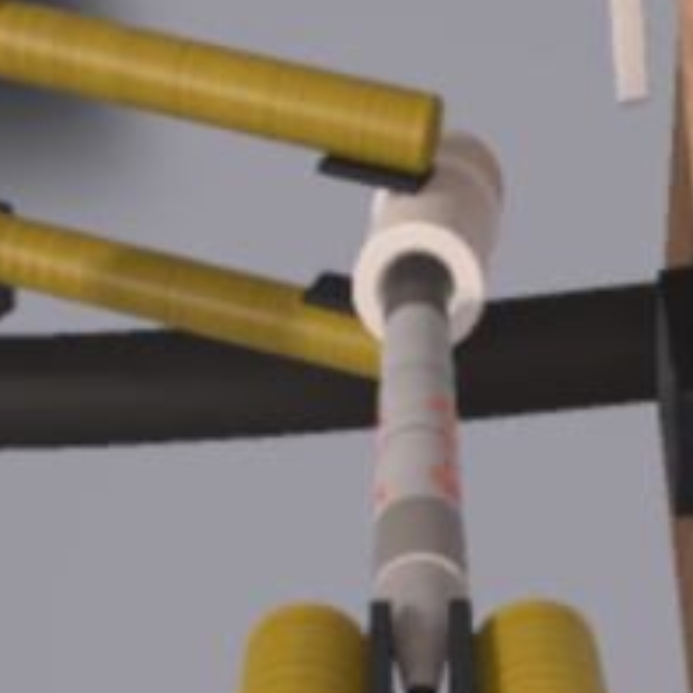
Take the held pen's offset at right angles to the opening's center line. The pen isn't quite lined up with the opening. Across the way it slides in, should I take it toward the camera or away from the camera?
toward
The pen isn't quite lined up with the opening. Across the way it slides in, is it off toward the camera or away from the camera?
away
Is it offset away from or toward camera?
Away
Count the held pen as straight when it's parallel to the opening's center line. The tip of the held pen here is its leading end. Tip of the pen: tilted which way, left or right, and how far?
5.1° to the left
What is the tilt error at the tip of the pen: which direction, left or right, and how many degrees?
Left, 5.1°
